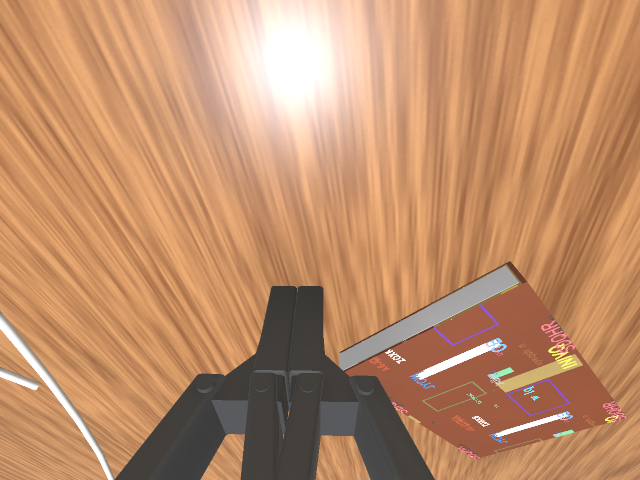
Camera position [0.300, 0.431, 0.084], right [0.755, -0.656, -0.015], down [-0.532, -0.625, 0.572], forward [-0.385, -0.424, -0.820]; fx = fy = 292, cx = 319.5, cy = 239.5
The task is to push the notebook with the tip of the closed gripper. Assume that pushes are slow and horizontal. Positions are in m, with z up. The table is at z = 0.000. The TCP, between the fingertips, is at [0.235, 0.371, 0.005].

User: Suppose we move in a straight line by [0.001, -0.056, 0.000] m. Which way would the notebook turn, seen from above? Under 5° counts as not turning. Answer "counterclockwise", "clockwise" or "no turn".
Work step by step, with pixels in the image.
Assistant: The push goes from [298, 306] to [381, 368].
In the image, it goes mostly right.
The center of mass is at [488, 386].
The push's line passes below the center of mass.
Pushing right, below the center of mass, turns it counterclockwise.
Answer: counterclockwise

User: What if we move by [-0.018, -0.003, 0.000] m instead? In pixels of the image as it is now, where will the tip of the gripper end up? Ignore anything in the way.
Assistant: [271, 328]

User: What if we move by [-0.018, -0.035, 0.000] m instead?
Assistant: [321, 363]

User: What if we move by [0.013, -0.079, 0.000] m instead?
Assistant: [428, 379]

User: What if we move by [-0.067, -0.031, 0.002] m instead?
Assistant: [245, 397]
